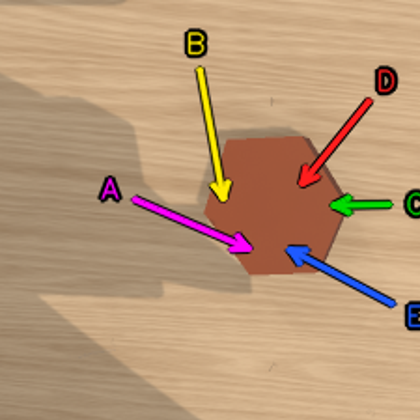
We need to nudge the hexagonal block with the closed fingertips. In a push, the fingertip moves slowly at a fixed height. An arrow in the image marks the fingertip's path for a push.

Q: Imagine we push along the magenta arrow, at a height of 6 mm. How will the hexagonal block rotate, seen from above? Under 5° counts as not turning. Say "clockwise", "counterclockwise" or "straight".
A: counterclockwise
